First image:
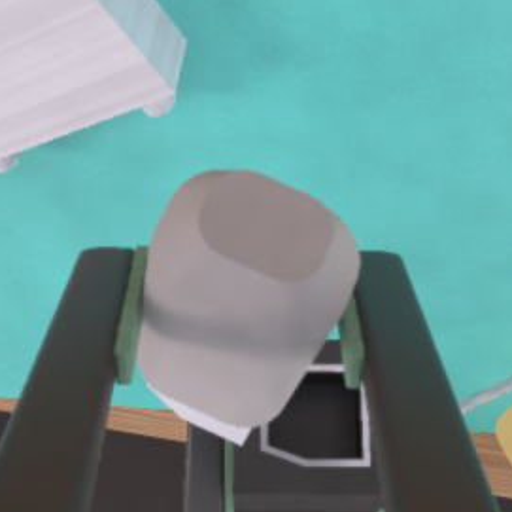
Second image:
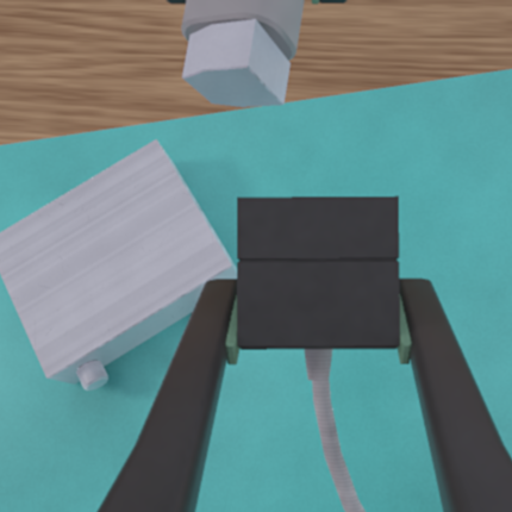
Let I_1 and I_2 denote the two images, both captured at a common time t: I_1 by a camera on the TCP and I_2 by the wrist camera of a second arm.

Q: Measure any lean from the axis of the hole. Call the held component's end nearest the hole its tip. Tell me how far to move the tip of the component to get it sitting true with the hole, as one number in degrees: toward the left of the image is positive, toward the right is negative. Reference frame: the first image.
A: -9°
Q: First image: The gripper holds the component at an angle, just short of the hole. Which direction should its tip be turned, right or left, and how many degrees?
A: Right, 9 degrees
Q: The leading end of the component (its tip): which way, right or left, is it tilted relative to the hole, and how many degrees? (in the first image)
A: Left, 9°
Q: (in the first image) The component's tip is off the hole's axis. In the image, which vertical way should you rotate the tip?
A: Up
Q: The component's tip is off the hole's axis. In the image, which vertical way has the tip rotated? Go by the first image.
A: Down
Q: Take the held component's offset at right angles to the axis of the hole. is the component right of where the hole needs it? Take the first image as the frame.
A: no
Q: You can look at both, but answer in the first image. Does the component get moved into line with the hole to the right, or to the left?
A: right
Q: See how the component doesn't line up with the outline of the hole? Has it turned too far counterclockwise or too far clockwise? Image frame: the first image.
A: clockwise
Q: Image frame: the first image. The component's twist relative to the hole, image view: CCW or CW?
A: CW
